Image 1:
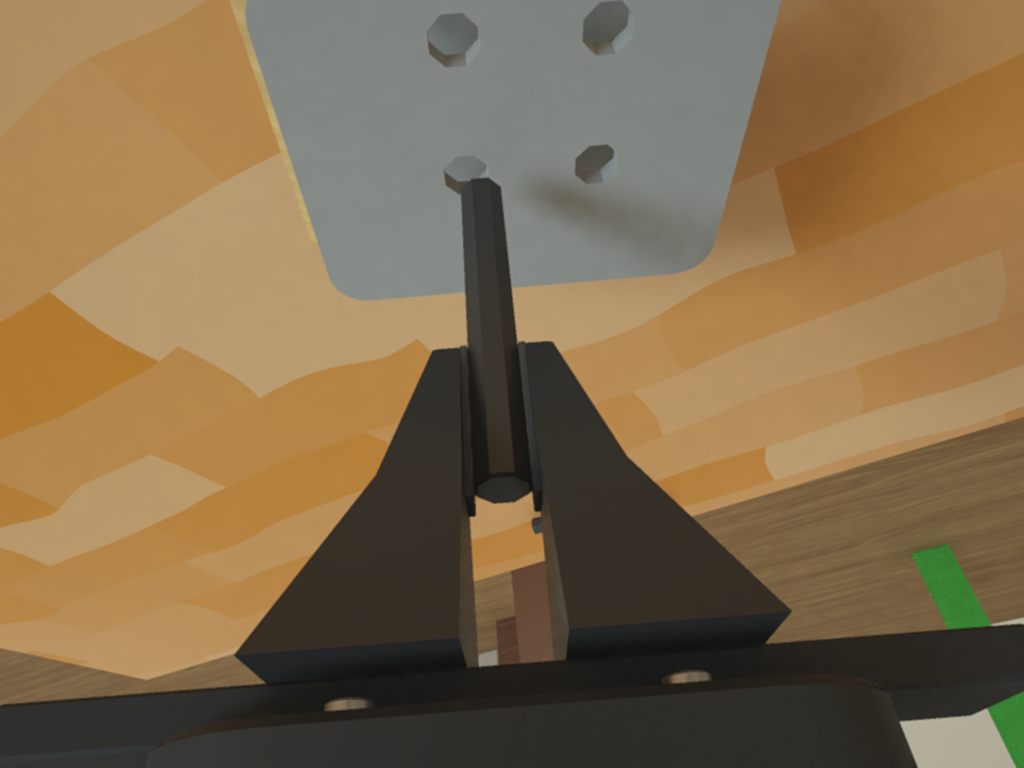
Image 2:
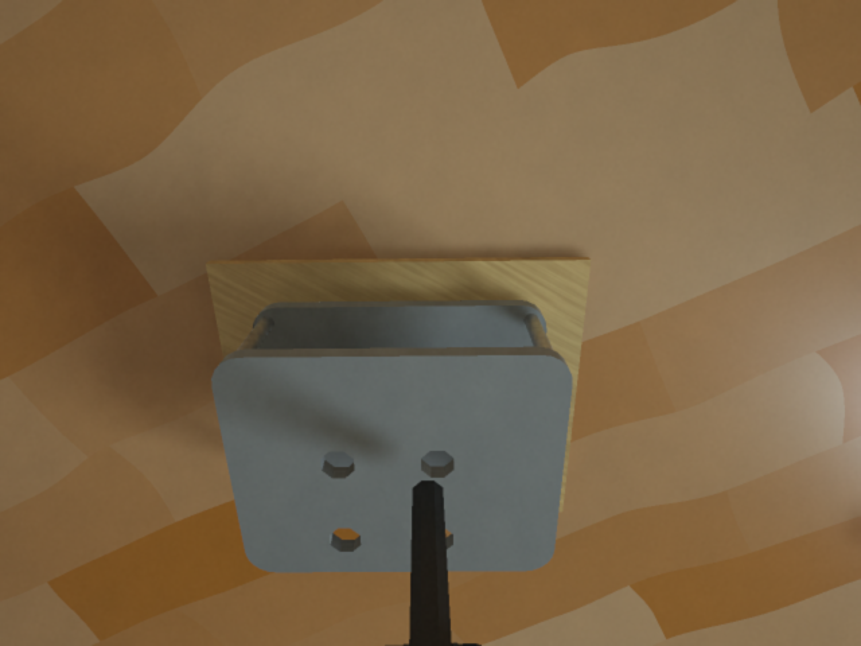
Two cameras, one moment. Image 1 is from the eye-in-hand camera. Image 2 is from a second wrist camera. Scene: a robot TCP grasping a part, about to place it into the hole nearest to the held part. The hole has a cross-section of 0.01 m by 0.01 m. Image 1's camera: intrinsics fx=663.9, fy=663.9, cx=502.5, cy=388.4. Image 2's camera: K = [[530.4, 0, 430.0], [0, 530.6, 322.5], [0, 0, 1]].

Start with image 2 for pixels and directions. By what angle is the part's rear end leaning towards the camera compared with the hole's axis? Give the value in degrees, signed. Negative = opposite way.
-0.9
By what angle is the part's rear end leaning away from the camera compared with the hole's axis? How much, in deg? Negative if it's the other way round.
0.9
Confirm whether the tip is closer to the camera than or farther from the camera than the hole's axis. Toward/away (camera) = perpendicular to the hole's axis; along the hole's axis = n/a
farther
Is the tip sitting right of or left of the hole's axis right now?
left
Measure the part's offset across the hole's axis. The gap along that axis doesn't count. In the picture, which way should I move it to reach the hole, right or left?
right
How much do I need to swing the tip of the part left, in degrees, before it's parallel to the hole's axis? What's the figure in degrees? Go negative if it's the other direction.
-1.2
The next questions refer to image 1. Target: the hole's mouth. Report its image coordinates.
[466, 175]
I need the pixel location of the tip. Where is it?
[481, 193]
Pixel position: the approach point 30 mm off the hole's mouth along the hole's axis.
[474, 263]
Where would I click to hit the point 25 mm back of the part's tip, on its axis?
[486, 270]
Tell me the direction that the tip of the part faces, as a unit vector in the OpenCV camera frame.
[-0.07, -0.78, 0.62]
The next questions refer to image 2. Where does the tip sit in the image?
[427, 491]
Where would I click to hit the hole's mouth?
[437, 464]
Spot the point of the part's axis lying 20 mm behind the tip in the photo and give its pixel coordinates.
[428, 547]
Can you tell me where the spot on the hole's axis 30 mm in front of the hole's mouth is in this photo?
[438, 541]
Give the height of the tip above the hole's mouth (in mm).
10
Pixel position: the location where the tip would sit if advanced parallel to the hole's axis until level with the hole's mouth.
[428, 469]
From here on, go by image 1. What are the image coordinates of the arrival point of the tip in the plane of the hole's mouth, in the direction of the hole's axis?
[478, 167]
